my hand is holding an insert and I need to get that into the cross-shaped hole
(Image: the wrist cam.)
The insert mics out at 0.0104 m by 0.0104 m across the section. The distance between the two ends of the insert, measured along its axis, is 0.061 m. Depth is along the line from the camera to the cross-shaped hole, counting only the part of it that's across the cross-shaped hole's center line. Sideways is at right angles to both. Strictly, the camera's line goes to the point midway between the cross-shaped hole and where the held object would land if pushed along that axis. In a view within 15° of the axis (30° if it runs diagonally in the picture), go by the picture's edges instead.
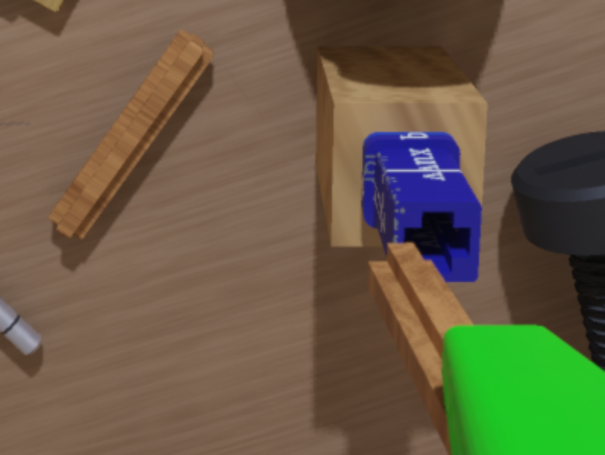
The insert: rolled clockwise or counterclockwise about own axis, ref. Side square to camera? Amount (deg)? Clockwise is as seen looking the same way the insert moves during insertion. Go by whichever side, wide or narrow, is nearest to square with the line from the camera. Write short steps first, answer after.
Across its tip, its midline runs from (371, 272) to (425, 270)
Square to the camera, that would run from (374, 285) to (422, 258)
So it's rolled about 29° clockwise
So: clockwise, 29 degrees
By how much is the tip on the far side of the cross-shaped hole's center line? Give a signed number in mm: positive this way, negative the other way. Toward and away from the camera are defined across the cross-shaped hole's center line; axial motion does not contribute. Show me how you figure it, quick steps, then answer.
Tip at (398, 271), cross-shaped hole at (436, 242)
Gap along the axis ≈ 13.3 mm
Pushed straight in, it lands at (387, 238)
Its miss has a component of 20.0 px toward the camera
Scale that way ≈ 5.23 px/mm
Offset = 20.0 / 5.23 = 3.8 mm
So: -3.8
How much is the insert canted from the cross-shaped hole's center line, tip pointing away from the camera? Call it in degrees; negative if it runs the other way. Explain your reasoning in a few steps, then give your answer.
Tip at (398, 271)
20 mm back along its center line: (429, 325)
If it were straight, that would be at (417, 331)
The difference has a component of 1.4 px toward the camera
At about 6.23 px/mm, that's 1.4 / 6.23 = 0.2 mm
Its back end leans asin(0.2 / 20) = 1° that way, so its tip points away from the camera
So: +1
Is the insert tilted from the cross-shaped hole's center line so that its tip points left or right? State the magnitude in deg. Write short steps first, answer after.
Tip at (398, 271)
20 mm back along its center line: (429, 325)
If it were straight, that would be at (417, 331)
The difference has a component of 12.7 px right
At about 6.86 px/mm, that's 12.7 / 6.86 = 1.9 mm
Its back end leans asin(1.9 / 20) = 5° that way, so its tip points left
So: left, 5 degrees
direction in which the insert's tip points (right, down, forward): [-0.08, -0.19, 0.98]
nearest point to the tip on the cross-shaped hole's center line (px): (451, 275)
